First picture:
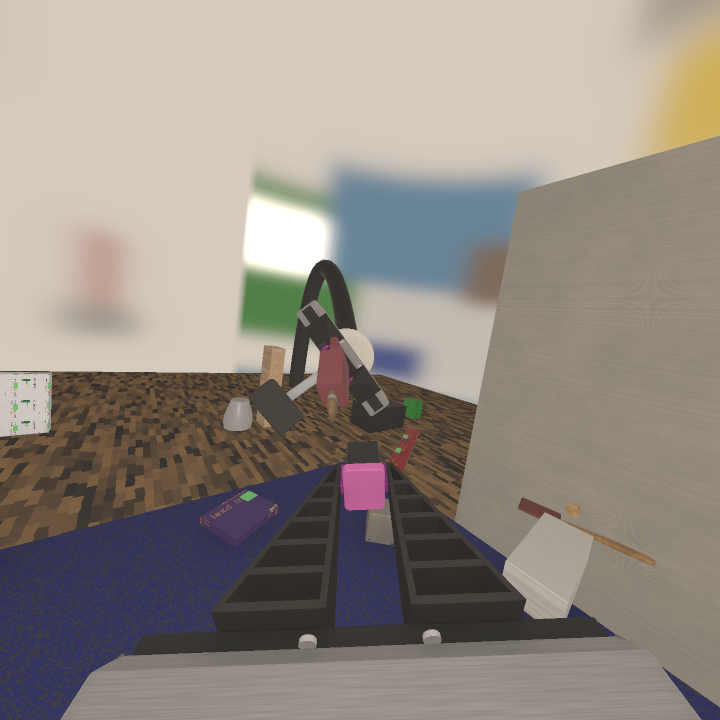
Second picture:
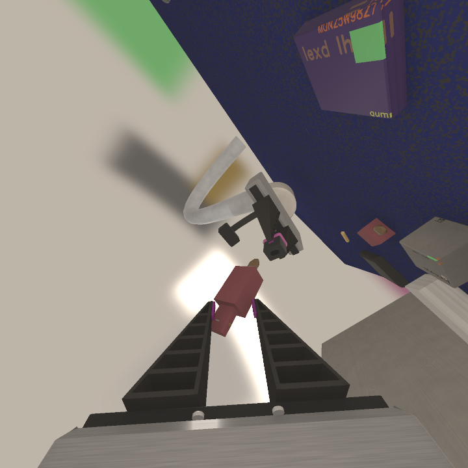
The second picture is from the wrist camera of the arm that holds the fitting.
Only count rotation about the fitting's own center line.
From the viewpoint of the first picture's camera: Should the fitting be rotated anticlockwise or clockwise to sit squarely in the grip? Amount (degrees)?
anticlockwise, 31°

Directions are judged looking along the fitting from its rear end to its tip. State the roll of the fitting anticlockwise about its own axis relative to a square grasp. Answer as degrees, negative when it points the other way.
+31

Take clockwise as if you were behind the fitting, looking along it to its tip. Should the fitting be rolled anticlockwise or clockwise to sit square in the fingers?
clockwise

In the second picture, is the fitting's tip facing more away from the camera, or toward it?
away

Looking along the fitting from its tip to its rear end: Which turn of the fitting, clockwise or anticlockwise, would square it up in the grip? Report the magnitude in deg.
anticlockwise, 31°
